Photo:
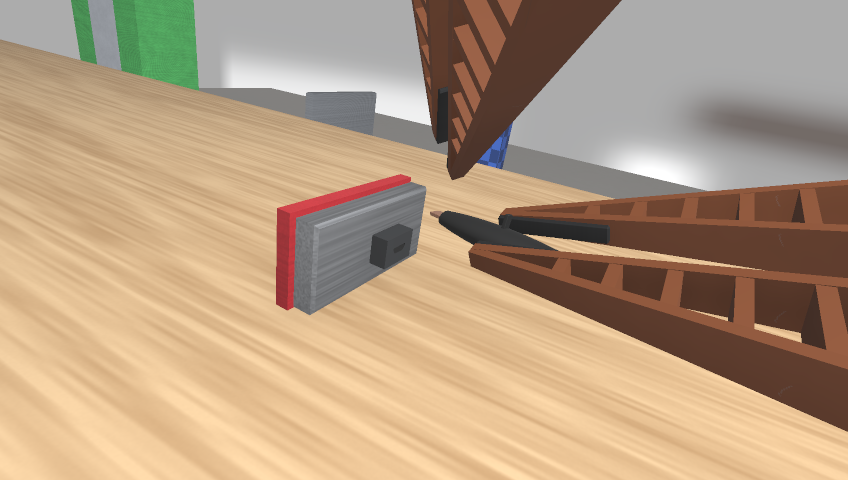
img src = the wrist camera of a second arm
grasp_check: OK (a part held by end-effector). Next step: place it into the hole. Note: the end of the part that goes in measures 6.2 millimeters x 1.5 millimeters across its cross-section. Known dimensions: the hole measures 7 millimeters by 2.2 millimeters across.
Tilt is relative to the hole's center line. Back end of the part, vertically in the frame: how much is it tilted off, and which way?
4°, down
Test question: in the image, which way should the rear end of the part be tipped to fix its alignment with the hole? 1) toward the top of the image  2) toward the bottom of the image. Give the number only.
1
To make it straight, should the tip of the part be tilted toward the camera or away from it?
The tip should be tilted 8° toward the camera.
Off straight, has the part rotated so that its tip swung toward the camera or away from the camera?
Away from the camera
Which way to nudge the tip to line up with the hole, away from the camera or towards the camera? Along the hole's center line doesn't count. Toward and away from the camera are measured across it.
Towards
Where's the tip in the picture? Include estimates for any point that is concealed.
(434, 213)
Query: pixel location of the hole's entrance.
(399, 248)
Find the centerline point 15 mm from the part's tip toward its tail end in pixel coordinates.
(469, 227)
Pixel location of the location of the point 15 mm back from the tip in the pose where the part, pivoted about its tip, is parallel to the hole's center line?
(472, 226)
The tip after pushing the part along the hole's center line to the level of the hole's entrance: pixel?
(429, 211)
